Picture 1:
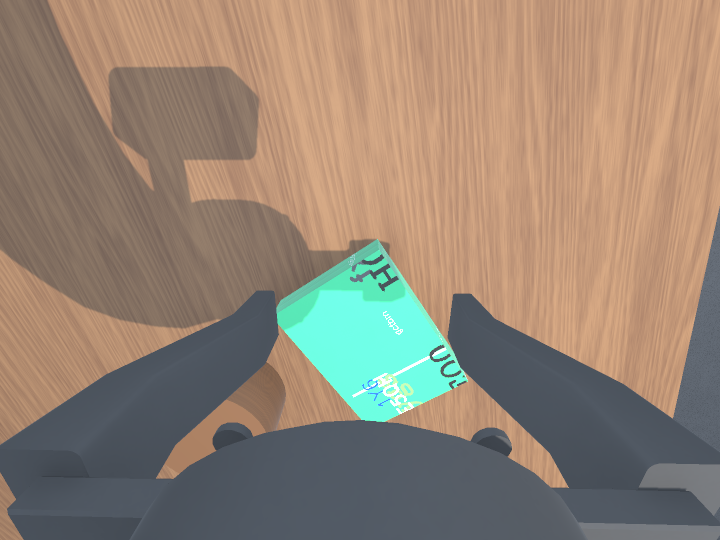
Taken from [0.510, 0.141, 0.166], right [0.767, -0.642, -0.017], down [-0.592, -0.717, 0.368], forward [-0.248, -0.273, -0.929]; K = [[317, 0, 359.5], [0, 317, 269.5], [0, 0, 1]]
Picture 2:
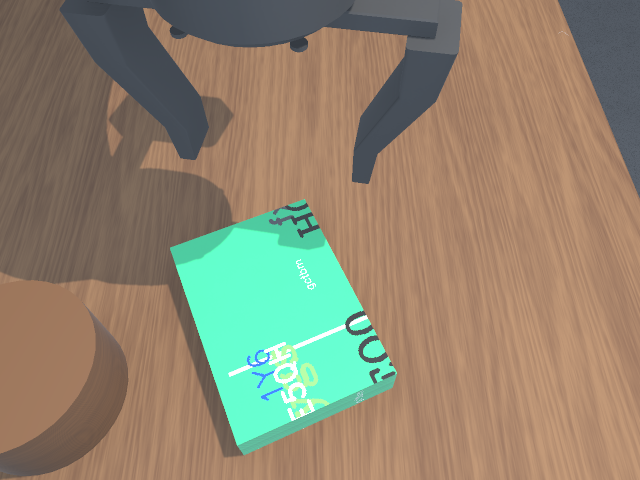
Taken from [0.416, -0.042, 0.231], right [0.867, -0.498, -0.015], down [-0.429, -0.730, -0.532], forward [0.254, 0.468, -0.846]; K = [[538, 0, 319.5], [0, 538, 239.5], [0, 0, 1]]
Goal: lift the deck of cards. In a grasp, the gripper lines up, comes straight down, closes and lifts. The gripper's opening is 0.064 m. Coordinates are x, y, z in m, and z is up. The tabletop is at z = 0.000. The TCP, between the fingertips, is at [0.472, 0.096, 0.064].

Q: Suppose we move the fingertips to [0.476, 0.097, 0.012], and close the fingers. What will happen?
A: It slips out as the fingers close.

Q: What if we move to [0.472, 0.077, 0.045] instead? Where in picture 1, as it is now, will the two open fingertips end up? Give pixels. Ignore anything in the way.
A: [318, 322] and [463, 324]

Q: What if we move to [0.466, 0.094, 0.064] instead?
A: [268, 325] and [438, 328]
